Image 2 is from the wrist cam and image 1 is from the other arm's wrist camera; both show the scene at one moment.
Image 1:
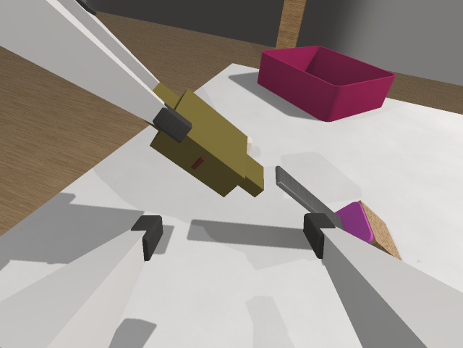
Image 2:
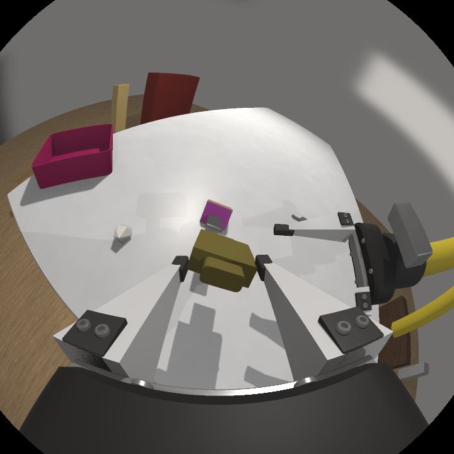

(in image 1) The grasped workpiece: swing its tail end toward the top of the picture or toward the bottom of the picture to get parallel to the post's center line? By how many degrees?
1° up
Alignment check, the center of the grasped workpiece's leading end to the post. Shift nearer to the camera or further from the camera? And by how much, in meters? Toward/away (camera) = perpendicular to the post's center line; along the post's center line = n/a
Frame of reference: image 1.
0.0068 m further
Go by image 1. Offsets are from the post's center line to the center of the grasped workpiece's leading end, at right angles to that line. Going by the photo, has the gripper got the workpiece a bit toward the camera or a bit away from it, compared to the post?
A bit toward the camera, 6.8 mm.
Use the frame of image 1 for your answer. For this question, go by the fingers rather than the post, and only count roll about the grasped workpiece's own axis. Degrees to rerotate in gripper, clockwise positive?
-20°
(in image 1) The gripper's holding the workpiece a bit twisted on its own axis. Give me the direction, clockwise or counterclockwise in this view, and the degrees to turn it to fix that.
Counterclockwise, 20°
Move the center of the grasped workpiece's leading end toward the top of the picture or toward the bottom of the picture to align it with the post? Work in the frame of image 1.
Up
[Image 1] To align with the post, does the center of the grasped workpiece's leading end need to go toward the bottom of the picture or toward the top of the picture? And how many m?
0.0102 m up
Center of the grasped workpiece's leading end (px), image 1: x=259, y=181
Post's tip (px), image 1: x=276, y=174
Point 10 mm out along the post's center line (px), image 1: x=265, y=164
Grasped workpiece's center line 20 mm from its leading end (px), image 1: x=233, y=162
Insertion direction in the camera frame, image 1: [0.74, 0.57, 0.35]
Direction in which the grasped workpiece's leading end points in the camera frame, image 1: [0.76, 0.56, 0.33]
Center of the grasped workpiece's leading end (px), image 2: x=221, y=239
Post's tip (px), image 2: x=213, y=228
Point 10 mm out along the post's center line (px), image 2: x=213, y=230
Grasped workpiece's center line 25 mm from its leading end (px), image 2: x=221, y=248
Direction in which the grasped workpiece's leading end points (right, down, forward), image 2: [0.00, -0.26, 0.97]
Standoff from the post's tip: 0.0092 m
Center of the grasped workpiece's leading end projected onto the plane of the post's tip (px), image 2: x=221, y=236
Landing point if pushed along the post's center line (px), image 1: x=270, y=190
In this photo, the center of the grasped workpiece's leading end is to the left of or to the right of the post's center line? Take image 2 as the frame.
Right
